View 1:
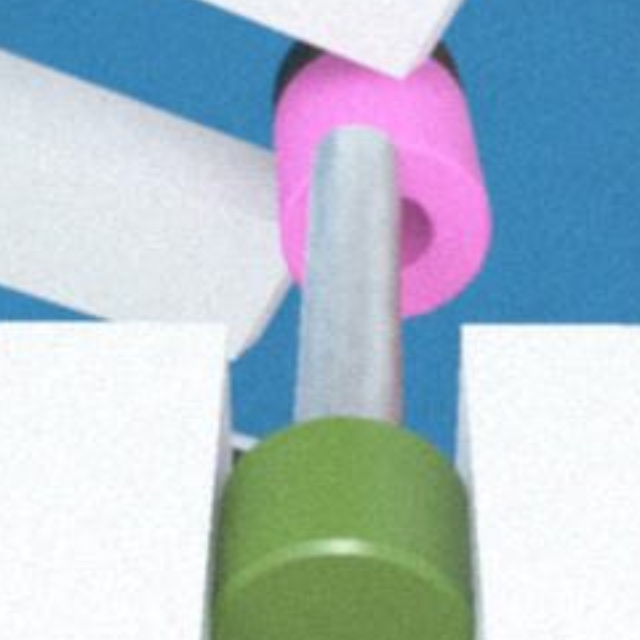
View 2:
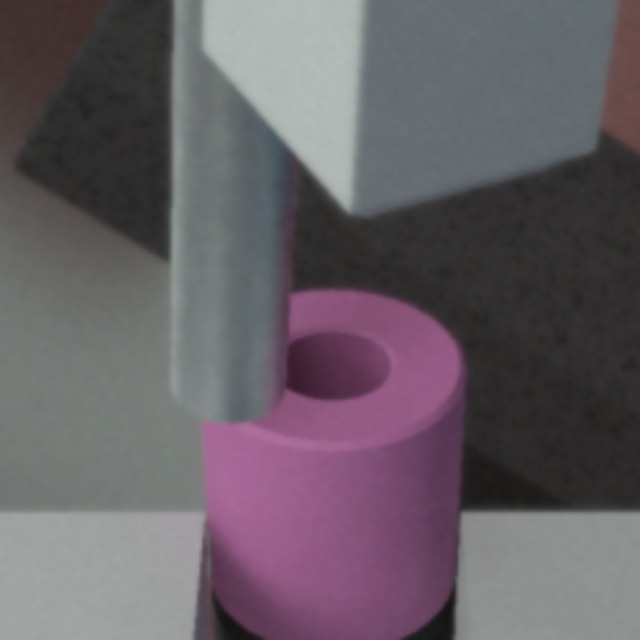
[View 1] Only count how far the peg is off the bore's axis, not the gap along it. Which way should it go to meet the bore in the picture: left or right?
Right

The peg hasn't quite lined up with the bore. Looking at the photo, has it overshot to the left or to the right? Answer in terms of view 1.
It has overshot to the left.

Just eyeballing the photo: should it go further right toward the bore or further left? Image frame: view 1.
It should go further right.

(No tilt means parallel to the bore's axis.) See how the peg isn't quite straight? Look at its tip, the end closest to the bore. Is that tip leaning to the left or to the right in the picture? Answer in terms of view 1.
Right

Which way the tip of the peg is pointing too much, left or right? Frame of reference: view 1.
It points too much to the right.

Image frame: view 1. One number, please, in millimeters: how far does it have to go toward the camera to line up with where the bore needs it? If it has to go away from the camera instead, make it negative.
-8.1 mm

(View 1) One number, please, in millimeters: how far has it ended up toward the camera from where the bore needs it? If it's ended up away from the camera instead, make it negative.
+8.1 mm

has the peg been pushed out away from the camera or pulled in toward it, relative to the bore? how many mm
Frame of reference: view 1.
pulled in toward the camera, 8.1 mm
